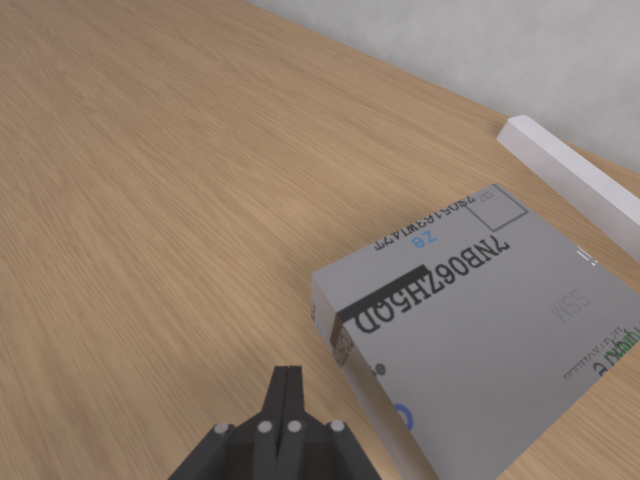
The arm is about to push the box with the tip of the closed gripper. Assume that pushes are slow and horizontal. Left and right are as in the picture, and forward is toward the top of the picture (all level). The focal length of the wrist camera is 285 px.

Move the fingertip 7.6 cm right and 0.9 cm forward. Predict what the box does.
It slides, and turns counterclockwise by about 15° (seen from above).
